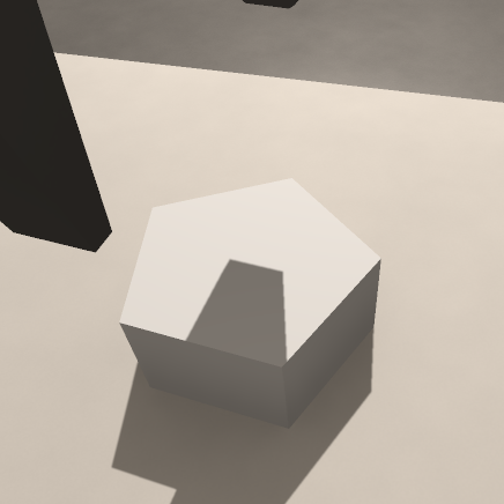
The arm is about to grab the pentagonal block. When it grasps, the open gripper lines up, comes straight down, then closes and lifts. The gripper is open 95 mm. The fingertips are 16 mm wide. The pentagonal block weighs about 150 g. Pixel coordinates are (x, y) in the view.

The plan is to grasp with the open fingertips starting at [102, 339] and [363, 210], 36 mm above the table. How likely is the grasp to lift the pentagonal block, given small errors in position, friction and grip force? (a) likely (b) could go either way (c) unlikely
b
